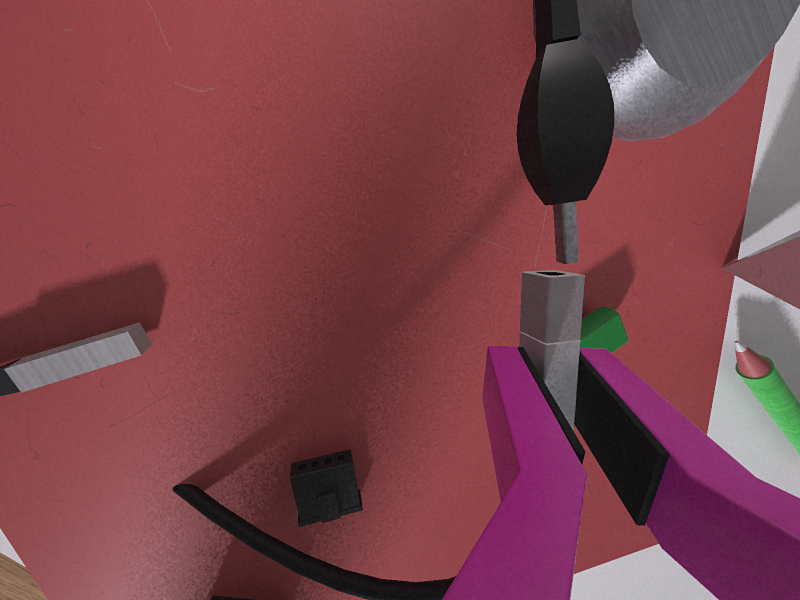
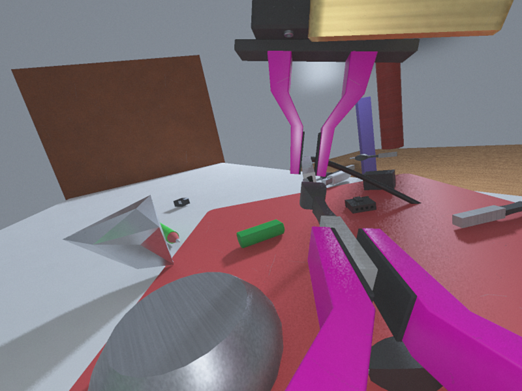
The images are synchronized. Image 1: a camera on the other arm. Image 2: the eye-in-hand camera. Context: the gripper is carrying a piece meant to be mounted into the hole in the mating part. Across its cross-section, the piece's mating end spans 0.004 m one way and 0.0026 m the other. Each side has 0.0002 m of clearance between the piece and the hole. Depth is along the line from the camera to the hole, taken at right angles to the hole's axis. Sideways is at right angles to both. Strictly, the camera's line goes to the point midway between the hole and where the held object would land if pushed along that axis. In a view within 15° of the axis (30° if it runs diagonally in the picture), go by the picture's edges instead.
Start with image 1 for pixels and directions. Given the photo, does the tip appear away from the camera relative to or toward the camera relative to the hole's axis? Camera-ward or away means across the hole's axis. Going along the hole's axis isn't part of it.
Away
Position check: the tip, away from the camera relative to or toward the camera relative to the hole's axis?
Away
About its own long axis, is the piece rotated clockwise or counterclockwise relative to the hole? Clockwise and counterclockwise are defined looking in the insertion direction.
Clockwise
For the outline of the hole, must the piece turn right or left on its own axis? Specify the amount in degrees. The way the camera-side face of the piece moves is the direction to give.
Right, 15 deg
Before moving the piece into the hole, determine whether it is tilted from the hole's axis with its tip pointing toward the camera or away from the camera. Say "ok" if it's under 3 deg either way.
Away
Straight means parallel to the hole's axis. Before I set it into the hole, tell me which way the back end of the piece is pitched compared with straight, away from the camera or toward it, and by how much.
Toward the camera by 4°
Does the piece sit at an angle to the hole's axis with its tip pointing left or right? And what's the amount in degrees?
Right, 6 deg
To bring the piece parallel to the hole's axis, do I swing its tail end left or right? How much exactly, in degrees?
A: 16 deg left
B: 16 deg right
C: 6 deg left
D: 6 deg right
D
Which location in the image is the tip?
[567, 261]
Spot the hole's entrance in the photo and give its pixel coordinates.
[551, 273]
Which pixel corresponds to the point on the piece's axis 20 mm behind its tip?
[561, 135]
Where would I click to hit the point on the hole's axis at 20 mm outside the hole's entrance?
[558, 147]
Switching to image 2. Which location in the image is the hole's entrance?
[309, 180]
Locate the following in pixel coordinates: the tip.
[304, 181]
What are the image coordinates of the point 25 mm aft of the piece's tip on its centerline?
[314, 198]
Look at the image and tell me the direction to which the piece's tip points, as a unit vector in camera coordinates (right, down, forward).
[0.00, -0.35, 0.94]
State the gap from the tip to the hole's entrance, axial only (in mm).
2 mm
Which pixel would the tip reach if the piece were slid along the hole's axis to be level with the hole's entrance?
[304, 180]
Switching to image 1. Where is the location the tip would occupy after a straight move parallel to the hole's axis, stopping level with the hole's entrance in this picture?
[567, 272]
